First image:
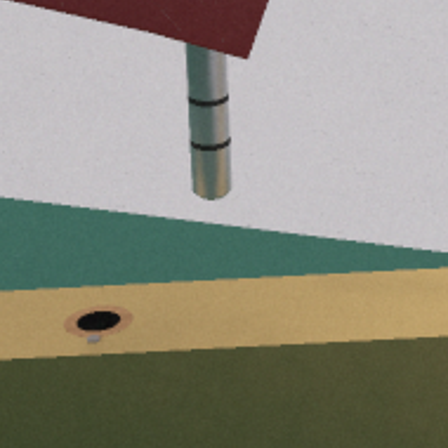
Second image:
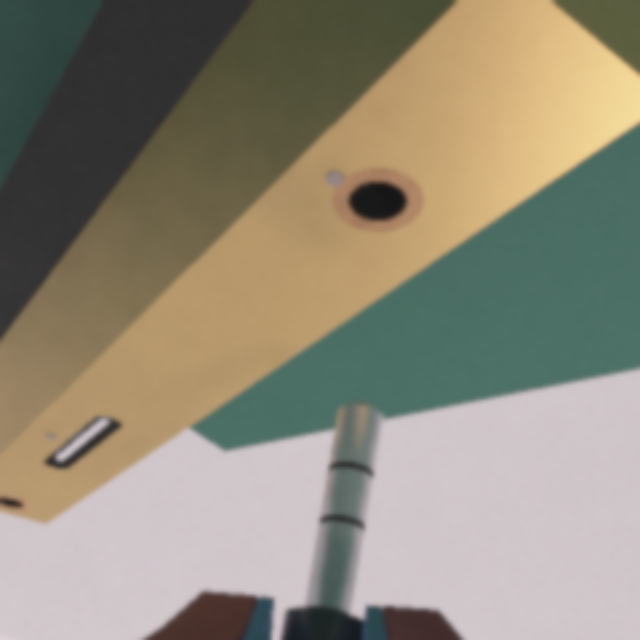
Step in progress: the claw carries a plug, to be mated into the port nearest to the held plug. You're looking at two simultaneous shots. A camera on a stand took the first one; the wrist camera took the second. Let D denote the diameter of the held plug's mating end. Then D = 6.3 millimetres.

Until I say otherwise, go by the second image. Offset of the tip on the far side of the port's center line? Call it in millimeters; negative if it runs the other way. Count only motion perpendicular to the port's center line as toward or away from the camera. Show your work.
The second image: tip at [361, 409], port at [377, 201]
The first image: tip at [212, 193], port at [98, 321]
Let g be the gap along the axis, d the offset away from the second image's camera, and s the offset to the right in the second image
s ≈ 0.3 mm
In the second image it looks 25.0 mm out along the axis: 0.8 g + 0.6 d = 25.0
In the first image it looks 19.8 mm across the axis (right is positive): 0.89 d - 0.45 s = 19.8
Solving: g = 14.5 mm, d = 22.4 mm
=> 22.4
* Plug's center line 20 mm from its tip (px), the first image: [207, 77]
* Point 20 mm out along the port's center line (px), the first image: [85, 202]
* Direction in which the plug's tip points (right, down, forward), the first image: [0.01, 0.93, 0.37]
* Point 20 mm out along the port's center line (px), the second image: [363, 363]
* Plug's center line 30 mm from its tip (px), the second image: [326, 619]
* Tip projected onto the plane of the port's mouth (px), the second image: [370, 311]
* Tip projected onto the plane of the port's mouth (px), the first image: [219, 276]
